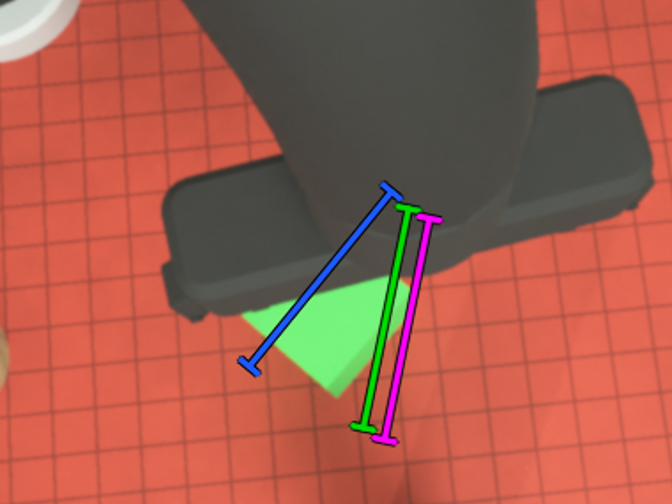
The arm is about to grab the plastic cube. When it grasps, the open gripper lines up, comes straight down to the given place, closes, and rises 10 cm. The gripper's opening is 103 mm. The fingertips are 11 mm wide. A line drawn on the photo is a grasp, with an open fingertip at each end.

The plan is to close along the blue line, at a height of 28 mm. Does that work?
Yes
